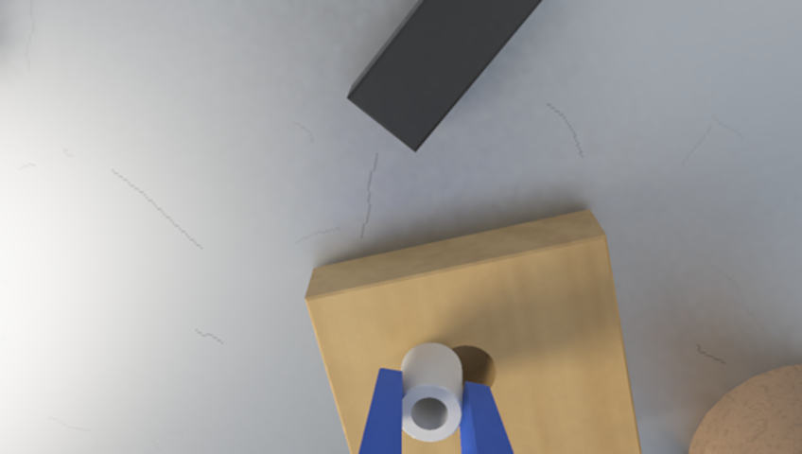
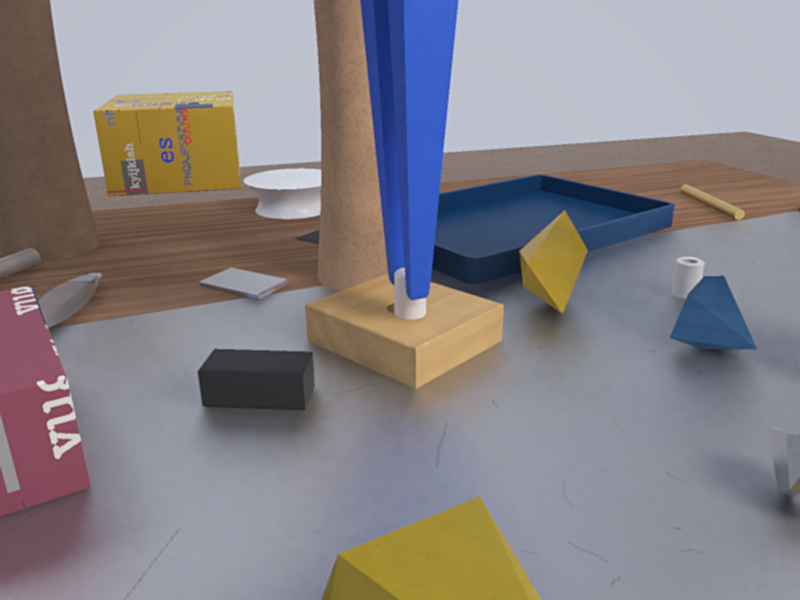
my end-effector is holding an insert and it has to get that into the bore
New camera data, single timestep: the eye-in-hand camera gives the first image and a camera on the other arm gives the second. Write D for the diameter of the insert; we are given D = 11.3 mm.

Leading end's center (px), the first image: (431, 369)
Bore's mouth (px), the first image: (465, 372)
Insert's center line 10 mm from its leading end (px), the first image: (430, 397)
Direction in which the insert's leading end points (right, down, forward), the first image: [0.05, -0.32, 0.94]
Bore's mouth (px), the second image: (402, 308)
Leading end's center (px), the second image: (410, 312)
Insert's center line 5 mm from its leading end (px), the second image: (410, 299)
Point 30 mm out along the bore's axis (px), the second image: (401, 229)
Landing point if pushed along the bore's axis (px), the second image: (410, 314)
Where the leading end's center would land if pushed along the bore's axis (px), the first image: (431, 367)
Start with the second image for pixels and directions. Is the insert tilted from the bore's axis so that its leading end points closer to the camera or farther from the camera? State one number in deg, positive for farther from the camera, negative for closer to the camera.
2
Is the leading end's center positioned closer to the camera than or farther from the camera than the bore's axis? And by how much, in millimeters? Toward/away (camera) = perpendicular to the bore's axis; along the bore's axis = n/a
5.9 mm closer
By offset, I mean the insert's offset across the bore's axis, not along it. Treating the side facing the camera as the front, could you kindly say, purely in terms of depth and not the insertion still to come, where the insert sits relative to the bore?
In front of it
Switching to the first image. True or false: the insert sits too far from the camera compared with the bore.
False
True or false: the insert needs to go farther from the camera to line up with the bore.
True
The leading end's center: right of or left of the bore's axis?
Left
